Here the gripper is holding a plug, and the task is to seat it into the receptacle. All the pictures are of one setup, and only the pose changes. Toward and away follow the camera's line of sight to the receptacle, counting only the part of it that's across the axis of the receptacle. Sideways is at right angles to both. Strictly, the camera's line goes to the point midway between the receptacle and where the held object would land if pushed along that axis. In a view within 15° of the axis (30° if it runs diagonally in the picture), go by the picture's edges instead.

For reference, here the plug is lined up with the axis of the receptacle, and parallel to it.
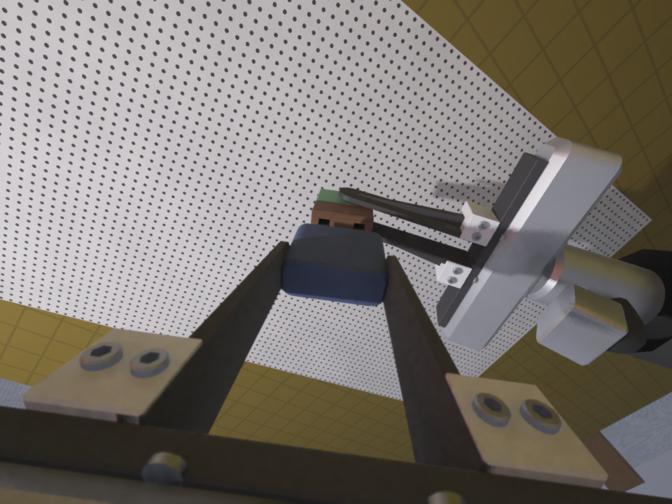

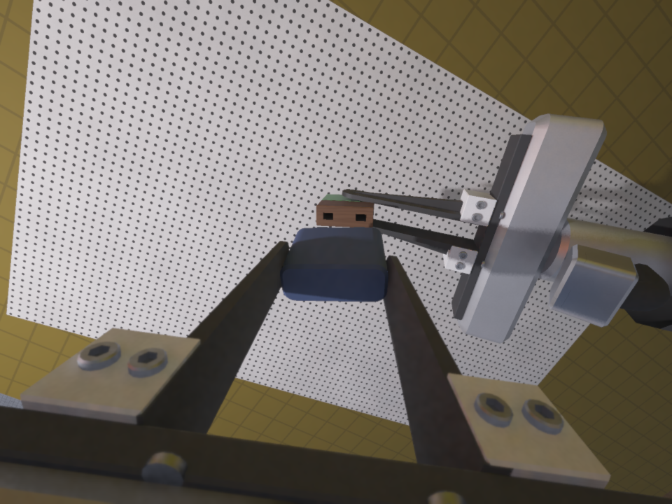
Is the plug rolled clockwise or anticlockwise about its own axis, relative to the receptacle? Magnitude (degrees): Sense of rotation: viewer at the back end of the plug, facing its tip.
anticlockwise, 2 degrees
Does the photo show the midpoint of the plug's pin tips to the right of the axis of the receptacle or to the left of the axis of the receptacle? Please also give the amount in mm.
right, 0.8 mm
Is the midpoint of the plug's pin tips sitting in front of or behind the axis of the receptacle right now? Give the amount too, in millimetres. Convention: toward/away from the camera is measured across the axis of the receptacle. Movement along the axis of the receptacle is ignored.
behind, 2.0 mm
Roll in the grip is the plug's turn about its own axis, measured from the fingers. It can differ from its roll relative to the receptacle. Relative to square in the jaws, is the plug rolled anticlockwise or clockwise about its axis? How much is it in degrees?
anticlockwise, 9 degrees
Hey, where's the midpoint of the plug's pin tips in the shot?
(340, 229)
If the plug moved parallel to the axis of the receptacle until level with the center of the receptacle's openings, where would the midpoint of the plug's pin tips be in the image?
(344, 220)
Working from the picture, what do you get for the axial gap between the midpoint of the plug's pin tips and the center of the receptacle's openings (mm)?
21.5 mm

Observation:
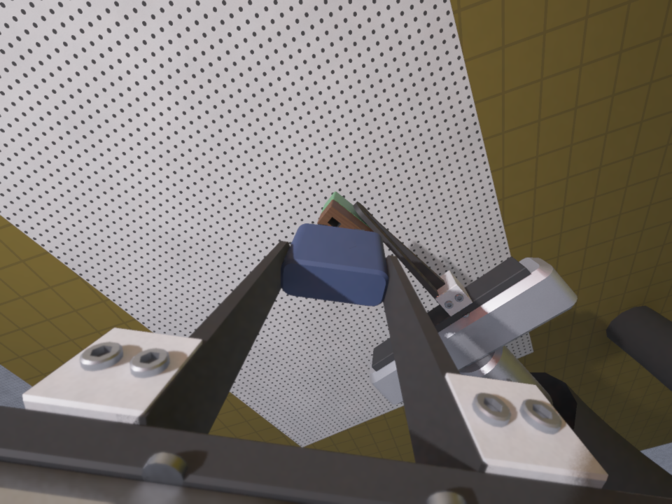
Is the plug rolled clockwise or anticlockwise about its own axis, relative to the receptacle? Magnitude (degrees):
anticlockwise, 31 degrees
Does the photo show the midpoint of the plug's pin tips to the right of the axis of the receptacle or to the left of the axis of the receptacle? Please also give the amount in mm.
left, 4.9 mm
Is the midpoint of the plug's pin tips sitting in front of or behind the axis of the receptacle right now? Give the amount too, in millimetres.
in front, 3.0 mm
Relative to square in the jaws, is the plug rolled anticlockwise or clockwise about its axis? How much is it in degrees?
0 degrees
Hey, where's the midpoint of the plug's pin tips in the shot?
(340, 229)
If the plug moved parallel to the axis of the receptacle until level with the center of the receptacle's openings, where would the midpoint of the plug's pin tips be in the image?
(340, 228)
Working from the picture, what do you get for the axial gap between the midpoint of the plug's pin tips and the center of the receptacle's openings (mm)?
1.2 mm
